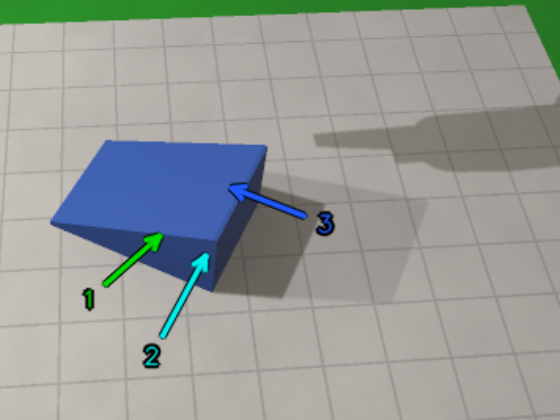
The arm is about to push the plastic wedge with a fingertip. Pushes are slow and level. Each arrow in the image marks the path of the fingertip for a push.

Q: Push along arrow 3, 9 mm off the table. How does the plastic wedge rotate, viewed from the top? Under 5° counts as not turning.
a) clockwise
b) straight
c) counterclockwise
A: c
